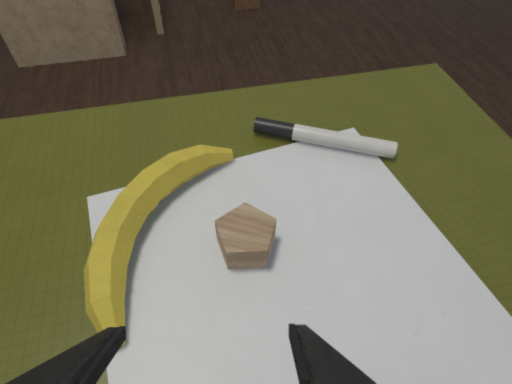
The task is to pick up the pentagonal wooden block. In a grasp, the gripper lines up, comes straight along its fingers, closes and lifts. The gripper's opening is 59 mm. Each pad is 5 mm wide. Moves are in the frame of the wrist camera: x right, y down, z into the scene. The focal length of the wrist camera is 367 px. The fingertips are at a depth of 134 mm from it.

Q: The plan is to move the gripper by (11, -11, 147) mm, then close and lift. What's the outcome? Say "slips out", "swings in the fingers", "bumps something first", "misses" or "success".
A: success
